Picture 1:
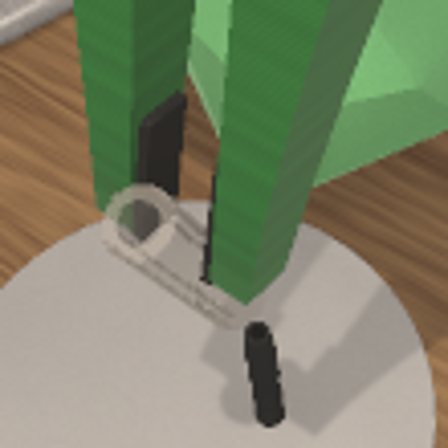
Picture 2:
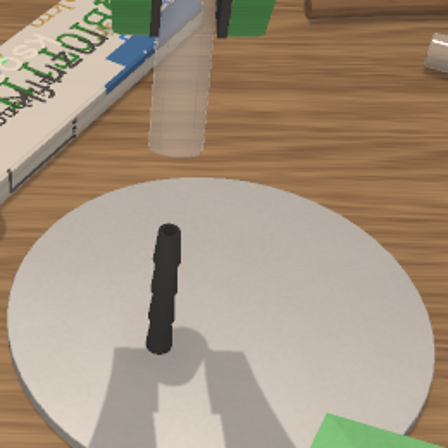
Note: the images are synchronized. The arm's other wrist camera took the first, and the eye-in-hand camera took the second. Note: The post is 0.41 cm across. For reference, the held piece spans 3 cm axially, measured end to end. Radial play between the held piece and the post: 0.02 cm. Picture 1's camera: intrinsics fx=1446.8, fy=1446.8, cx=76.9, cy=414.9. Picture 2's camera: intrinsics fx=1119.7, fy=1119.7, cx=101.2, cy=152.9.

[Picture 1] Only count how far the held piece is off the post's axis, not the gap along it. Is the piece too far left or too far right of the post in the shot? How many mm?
Left, 1.9 mm

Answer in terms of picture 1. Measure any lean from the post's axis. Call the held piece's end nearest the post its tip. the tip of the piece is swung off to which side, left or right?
right

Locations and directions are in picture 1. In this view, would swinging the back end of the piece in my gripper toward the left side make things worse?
Yes

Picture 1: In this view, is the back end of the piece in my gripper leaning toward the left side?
Yes

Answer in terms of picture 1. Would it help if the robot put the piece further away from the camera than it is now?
Yes

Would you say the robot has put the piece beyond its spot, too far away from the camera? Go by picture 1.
No

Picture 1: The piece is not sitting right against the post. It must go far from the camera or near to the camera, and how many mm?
Far from the camera, by 1.8 mm.

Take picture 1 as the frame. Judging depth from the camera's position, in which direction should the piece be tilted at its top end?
Away from the camera's position
